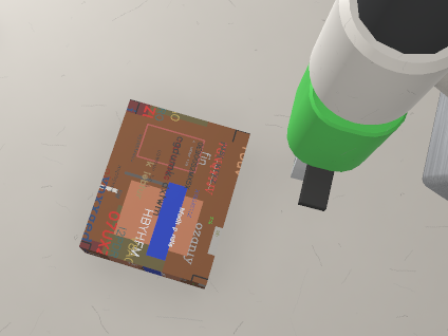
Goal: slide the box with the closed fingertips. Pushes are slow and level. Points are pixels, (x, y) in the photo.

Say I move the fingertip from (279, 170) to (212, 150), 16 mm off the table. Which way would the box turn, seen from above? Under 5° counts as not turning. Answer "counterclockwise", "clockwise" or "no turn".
counterclockwise
